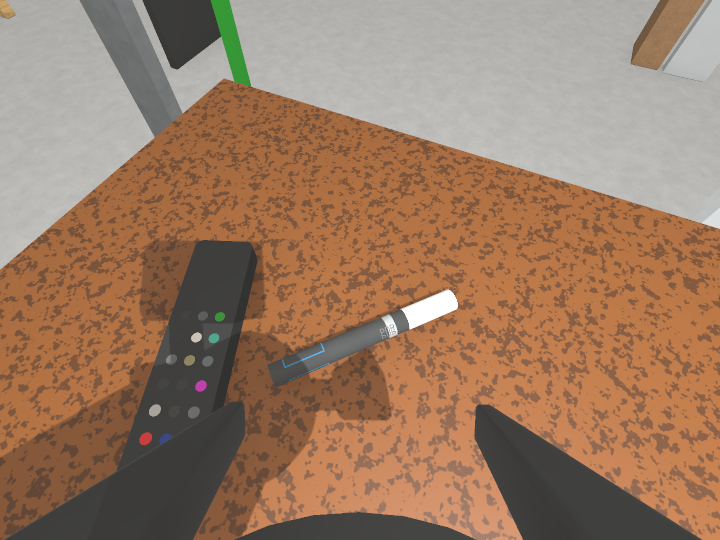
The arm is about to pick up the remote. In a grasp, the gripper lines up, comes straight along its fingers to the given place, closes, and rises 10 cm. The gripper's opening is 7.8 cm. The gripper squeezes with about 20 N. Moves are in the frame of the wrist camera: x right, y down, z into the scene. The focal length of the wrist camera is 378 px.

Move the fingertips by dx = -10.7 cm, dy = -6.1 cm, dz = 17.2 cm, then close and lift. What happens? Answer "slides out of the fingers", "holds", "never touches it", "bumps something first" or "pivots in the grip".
holds

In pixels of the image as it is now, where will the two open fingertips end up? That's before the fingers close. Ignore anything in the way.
[175, 256] and [273, 257]

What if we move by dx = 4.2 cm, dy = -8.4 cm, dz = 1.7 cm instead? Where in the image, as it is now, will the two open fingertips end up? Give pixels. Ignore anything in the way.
[368, 181] and [571, 183]

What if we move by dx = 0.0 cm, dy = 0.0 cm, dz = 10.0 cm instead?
[295, 353] and [424, 354]

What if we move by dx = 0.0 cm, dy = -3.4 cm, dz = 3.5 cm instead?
[269, 307] and [450, 309]

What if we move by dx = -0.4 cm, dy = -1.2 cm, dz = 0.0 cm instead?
[234, 383] and [464, 386]
